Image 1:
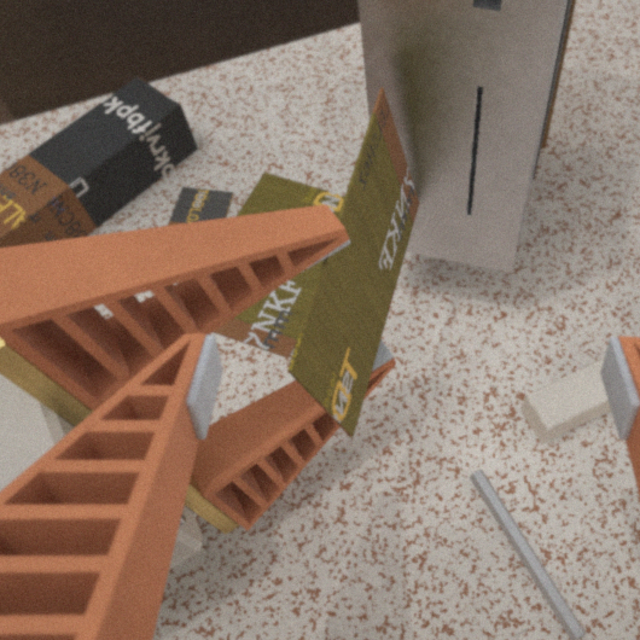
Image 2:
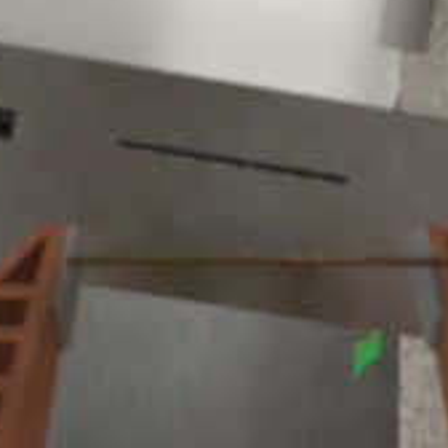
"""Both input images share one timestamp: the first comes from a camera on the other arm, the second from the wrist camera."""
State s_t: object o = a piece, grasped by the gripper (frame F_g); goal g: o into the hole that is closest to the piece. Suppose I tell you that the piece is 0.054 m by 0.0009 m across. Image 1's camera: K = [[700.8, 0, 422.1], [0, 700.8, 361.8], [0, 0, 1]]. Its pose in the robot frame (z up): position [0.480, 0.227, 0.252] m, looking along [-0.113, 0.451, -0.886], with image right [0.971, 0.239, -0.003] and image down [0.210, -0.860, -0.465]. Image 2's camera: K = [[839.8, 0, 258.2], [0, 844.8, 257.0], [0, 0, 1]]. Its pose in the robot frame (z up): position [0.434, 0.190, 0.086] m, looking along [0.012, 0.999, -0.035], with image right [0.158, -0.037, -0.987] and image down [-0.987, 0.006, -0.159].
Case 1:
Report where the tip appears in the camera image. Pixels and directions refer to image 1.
x=402, y=151
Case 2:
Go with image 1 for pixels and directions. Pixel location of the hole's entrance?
x=473, y=158
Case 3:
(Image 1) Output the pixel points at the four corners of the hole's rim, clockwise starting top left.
x=477, y=89, x=482, y=90, x=471, y=214, x=467, y=213
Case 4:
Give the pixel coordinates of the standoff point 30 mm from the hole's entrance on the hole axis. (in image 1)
x=452, y=233
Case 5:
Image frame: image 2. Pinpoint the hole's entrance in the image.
x=234, y=161
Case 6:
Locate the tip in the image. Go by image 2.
x=214, y=255
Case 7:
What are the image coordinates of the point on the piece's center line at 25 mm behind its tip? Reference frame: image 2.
x=227, y=257
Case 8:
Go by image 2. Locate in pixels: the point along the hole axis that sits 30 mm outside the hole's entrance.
x=235, y=143
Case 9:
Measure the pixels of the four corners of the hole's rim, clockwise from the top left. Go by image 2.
x=121, y=139, x=347, y=177, x=346, y=183, x=120, y=146
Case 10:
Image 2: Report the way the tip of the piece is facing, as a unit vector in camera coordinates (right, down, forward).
[-0.15, -0.01, 0.99]
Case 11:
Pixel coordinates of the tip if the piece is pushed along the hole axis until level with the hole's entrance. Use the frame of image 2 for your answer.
x=214, y=256
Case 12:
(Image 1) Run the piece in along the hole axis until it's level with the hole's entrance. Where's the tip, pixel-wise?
x=405, y=143
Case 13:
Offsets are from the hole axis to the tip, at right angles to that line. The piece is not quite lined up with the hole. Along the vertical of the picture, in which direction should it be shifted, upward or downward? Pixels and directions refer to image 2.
Upward
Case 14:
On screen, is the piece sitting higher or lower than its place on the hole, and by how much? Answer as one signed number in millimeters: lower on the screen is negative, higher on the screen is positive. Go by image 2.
-21.6 mm
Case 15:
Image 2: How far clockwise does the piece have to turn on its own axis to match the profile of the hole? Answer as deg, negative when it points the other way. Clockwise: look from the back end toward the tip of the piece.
9
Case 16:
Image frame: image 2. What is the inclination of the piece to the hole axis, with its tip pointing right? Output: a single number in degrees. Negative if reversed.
-7
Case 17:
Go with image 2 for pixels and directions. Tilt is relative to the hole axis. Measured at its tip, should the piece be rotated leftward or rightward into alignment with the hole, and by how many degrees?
Rightward, 7°
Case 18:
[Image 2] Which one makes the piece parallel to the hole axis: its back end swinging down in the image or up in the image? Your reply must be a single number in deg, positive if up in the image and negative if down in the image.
1
